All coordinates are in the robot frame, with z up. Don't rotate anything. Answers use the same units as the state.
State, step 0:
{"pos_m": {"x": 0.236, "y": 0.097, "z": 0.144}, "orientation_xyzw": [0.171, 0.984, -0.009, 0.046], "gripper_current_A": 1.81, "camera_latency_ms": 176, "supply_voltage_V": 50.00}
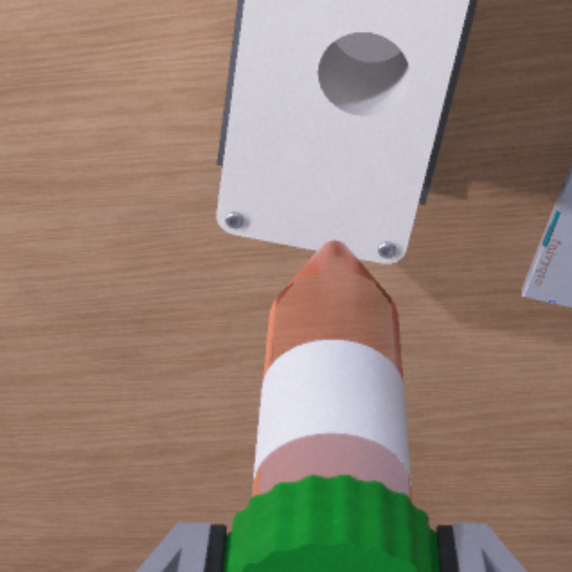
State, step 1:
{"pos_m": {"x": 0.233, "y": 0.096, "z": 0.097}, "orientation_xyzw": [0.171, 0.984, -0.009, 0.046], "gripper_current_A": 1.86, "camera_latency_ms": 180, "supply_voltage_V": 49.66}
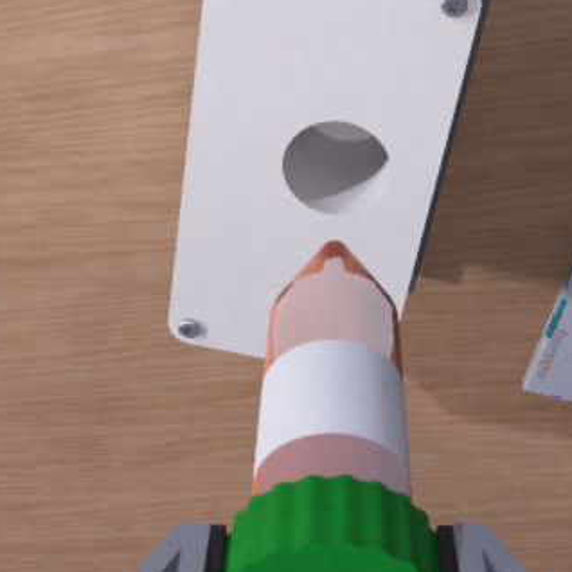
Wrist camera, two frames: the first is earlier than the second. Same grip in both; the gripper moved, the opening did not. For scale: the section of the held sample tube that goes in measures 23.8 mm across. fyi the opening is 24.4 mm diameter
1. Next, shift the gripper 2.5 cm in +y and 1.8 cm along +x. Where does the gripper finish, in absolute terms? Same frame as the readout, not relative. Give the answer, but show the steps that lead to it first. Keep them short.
Now at {"x": 0.233, "y": 0.096, "z": 0.097}
Move by {"x": 0.018, "y": 0.025, "z": 0.000}
x: 0.233 + 0.018 = 0.251
y: 0.096 + 0.025 = 0.121
z: 0.097 + 0.000 = 0.097
Answer: {"x": 0.251, "y": 0.121, "z": 0.097}
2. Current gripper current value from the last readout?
1.86 A
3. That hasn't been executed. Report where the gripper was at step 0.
{"x": 0.236, "y": 0.097, "z": 0.144}
